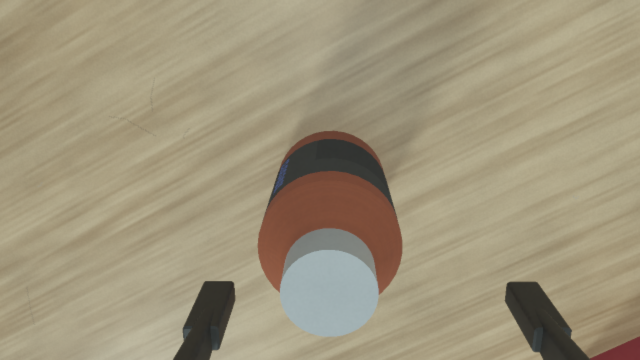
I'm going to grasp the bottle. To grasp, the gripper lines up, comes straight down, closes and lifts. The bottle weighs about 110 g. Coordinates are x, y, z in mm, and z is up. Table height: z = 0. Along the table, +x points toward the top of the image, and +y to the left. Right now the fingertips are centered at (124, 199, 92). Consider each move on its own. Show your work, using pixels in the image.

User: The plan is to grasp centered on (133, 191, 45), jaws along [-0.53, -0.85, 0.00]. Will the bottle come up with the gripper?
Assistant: Open fingertips: (291, 151) and (469, 257)
Their height above the table: 45 mm
Way in: clear.
The fingers overlap it by 52 mm from their tips.
They meet a corner or a slope.
That's too steep for friction to hold.
Answer: No.

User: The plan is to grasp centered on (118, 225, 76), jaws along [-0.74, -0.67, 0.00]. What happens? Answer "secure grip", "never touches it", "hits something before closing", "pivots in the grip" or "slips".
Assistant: Open fingertips: (197, 197) and (364, 359)
Their height above the table: 76 mm
Way in: clear.
The fingers overlap it by 5 mm from their tips.
They meet a corner or a slope.
That's too steep for friction to hold.
Answer: slips

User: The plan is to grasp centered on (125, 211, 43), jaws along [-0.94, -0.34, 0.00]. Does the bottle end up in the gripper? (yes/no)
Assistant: Open fingertips: (292, 126) and (361, 308)
Their height above the table: 43 mm
Way in: clear.
The fingers overlap it by 55 mm from their tips.
Width at the pads: 47 mm
Once gripped, the pads press on it head-on.
Weight: about 110 g
Center of mass: (330, 218), 1 mm horizontally from the middle of where it's gripped
The pads can hold that.
Answer: yes

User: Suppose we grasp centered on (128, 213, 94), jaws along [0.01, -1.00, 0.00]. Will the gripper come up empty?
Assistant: Open fingertips: (186, 281) and (460, 282)
Their height above the table: 94 mm
Way in: clear.
The fingers overlap it by 4 mm from their tips.
Width at the pads: 27 mm
Once gripped, the pads press on it head-on.
Weight: about 110 g
Center of mass: (330, 218), 2 mm horizontally from the middle of where it's gripped
The pads can hold that.
Answer: No.
